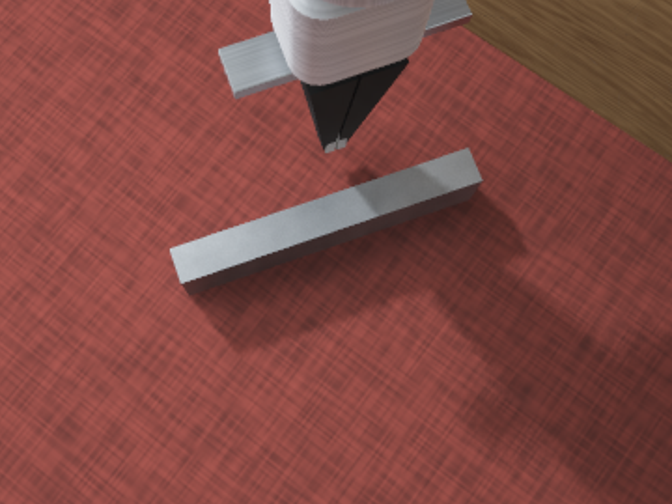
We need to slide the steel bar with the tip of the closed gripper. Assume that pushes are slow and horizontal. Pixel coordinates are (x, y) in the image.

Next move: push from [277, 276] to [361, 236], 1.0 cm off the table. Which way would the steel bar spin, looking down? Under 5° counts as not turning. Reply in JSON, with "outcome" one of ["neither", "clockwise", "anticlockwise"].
{"outcome": "neither"}
